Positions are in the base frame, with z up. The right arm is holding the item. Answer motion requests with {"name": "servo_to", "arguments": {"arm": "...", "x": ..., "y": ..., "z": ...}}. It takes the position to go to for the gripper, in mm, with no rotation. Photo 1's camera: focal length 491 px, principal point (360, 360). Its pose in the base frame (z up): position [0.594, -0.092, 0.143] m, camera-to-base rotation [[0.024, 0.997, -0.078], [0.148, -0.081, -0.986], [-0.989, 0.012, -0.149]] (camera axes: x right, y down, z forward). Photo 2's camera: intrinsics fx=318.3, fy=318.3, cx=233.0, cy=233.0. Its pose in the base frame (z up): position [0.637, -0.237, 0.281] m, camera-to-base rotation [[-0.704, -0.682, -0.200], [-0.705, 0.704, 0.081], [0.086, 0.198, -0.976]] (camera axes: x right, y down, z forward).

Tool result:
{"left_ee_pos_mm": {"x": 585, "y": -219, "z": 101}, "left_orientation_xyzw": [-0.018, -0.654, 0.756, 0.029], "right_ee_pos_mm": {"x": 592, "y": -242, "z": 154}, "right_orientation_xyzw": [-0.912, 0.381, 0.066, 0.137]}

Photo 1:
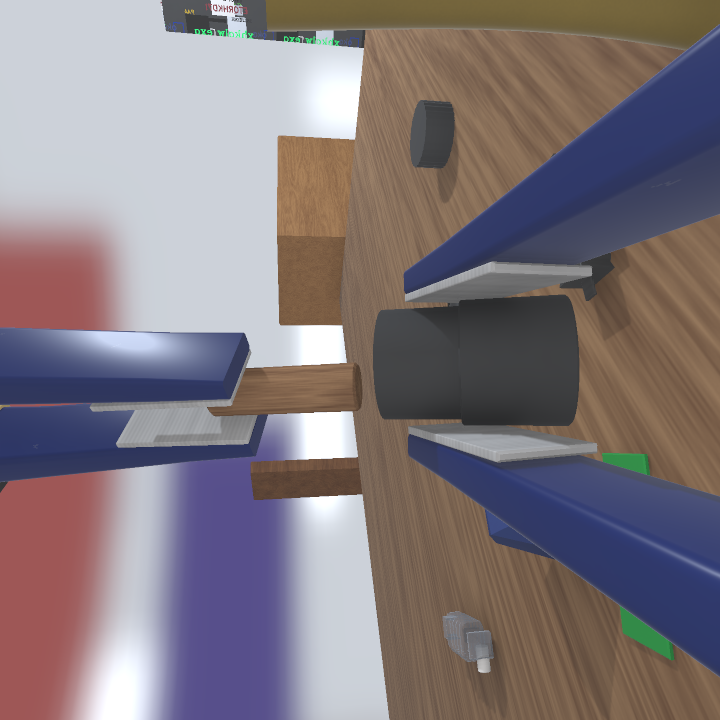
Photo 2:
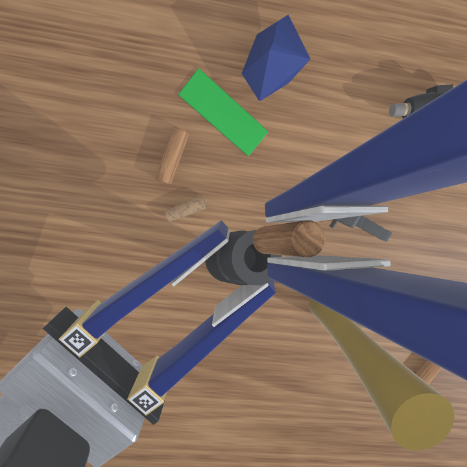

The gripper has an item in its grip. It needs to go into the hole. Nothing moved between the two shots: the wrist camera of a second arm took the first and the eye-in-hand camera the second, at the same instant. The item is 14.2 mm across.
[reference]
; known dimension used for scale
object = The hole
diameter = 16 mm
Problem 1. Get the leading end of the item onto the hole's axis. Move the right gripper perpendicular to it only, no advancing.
{"name": "servo_to", "arguments": {"arm": "right", "x": 586, "y": -236, "z": 156}}
